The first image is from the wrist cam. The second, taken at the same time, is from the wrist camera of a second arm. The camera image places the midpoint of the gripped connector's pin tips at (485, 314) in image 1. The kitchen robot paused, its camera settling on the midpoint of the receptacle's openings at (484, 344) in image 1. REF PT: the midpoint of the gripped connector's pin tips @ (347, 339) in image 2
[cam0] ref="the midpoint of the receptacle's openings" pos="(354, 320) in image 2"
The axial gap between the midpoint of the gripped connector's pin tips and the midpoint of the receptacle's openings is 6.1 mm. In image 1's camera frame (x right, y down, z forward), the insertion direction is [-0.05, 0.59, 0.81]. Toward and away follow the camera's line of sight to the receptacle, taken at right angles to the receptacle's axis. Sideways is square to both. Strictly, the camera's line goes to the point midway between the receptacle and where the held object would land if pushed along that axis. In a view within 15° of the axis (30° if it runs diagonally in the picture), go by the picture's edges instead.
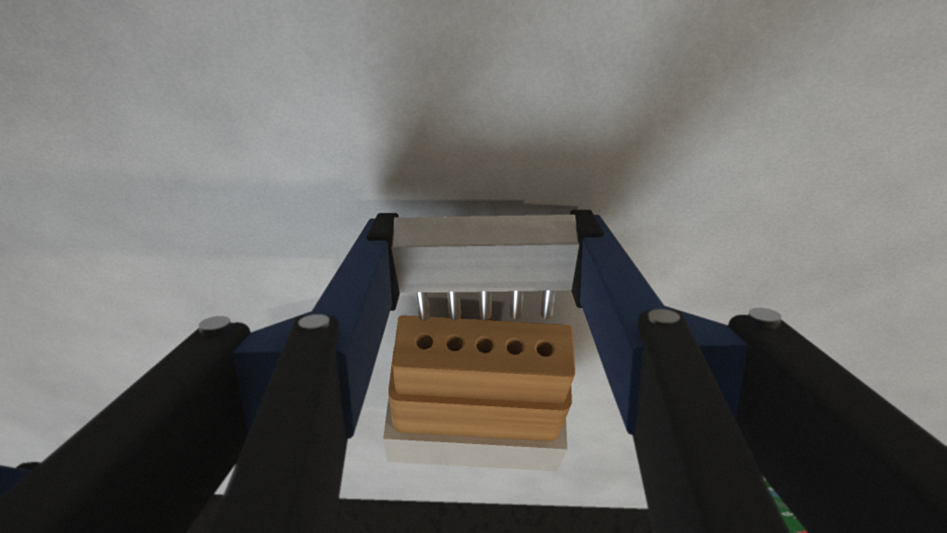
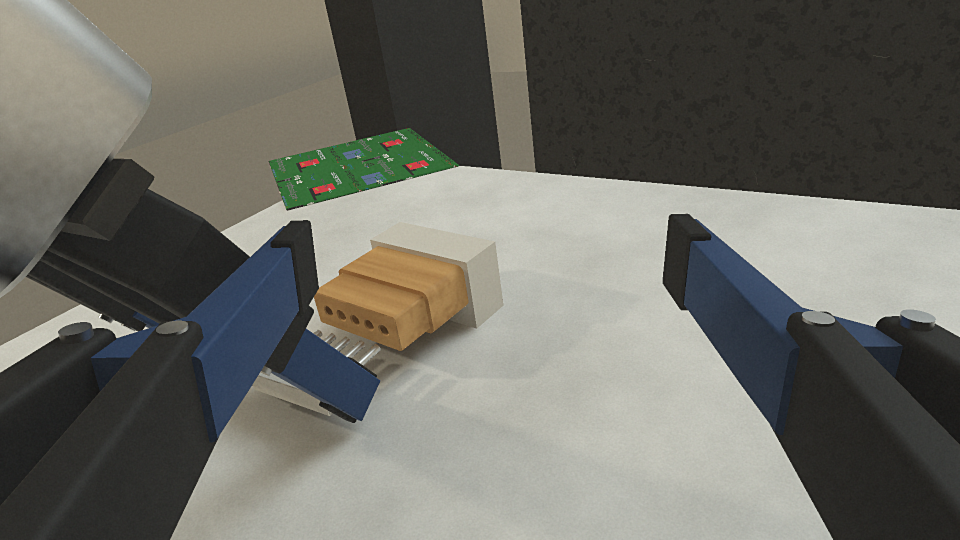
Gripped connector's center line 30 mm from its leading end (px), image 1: (484, 239)
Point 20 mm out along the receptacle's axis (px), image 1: (490, 303)
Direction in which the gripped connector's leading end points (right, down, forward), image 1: [0.02, 0.63, 0.78]
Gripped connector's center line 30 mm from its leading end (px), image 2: (292, 387)
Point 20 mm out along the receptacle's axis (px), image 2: (316, 347)
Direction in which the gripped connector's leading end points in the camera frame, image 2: [0.53, -0.51, 0.68]
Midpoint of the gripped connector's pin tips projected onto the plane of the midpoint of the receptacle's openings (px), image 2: (358, 332)
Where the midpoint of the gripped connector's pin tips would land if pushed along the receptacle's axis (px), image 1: (484, 326)
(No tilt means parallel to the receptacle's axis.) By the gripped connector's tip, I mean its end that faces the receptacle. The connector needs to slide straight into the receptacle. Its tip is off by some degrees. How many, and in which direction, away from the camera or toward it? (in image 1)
2 degrees, toward the camera.
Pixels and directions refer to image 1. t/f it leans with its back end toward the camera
false
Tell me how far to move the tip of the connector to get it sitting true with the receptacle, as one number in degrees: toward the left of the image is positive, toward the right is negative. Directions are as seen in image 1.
4°
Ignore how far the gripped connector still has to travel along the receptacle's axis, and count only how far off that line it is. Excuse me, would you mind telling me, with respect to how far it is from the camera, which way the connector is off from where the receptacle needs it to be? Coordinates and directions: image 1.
Too far from the camera
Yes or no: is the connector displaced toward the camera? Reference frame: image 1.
No
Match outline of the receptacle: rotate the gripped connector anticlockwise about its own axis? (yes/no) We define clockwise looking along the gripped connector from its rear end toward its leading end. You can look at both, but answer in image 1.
No
